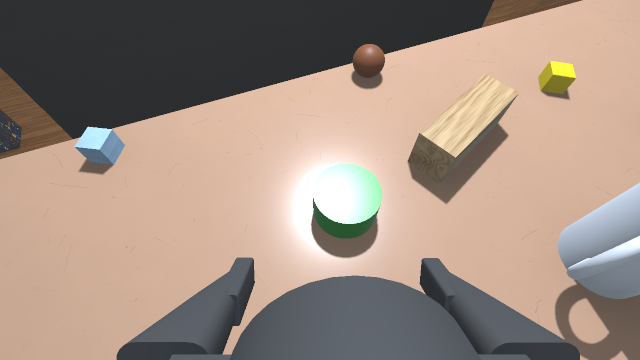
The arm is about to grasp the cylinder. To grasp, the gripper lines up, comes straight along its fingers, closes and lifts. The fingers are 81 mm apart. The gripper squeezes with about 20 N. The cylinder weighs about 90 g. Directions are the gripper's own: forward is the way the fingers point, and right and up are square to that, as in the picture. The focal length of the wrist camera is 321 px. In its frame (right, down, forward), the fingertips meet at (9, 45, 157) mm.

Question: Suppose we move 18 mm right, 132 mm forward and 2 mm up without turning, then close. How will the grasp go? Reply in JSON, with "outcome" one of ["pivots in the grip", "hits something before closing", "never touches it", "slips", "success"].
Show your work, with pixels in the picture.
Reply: Open fingertips: (302, 194) and (394, 194)
Their height above the table: 32 mm
Way in: clear.
The fingers overlap it by 7 mm from their tips.
Width at the pads: 61 mm
Once gripped, the pads press on it head-on.
Weight: about 90 g
Center of mass: (346, 200)
The pads can hold that.
Answer: {"outcome": "success"}
